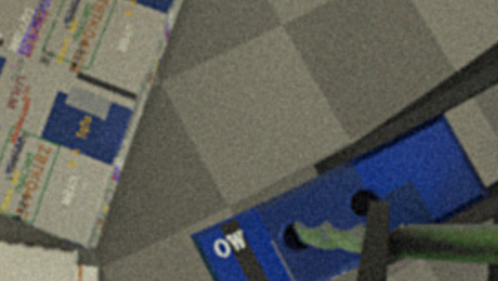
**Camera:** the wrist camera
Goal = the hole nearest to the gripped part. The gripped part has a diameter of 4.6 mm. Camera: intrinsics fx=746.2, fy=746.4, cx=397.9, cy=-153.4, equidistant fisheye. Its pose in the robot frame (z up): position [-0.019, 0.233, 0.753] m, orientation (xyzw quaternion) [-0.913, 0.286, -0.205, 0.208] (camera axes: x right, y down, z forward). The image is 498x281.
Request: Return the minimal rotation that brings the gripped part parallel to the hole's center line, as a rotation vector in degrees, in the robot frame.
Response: [-14, -20, -2]

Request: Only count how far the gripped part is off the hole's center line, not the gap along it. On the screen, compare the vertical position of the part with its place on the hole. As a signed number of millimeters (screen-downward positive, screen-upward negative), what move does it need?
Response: +1.0 mm

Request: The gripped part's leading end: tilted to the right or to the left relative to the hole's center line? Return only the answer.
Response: Left

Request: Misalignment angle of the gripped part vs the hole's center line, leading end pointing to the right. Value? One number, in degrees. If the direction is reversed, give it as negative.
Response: -24.9

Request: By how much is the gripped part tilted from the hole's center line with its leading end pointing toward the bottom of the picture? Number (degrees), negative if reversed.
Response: 1.1

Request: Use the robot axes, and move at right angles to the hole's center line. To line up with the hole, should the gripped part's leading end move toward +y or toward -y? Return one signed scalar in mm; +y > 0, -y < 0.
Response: -0.1

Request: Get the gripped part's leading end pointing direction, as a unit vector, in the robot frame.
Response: [-0.19, 0.21, -0.96]
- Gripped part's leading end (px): [302, 232]
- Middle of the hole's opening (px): [296, 237]
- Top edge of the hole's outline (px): [297, 222]
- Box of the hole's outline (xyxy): [282, 222, 311, 251]
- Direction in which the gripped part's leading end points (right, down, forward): [-0.51, 0.40, 0.76]
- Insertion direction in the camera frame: [-0.10, 0.45, 0.89]
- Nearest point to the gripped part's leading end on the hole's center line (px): [296, 238]
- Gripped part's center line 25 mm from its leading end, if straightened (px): [298, 241]
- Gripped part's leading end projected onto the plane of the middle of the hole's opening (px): [303, 231]
